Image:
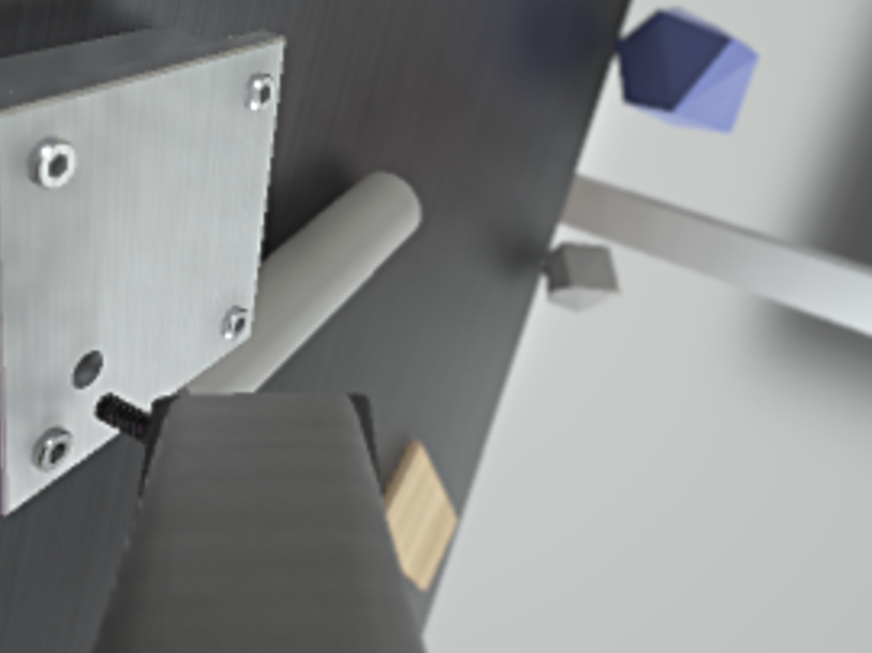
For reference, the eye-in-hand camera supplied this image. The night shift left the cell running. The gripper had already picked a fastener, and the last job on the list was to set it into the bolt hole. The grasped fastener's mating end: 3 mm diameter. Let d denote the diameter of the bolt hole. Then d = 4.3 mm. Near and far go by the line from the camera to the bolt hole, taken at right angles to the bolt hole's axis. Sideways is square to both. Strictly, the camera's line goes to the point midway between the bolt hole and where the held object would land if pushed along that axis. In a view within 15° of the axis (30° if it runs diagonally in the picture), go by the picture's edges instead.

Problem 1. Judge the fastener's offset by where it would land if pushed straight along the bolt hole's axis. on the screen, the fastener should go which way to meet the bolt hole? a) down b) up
b

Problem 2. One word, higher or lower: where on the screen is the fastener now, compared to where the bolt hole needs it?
lower

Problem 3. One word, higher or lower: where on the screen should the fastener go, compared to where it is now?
higher

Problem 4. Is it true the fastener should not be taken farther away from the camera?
Yes
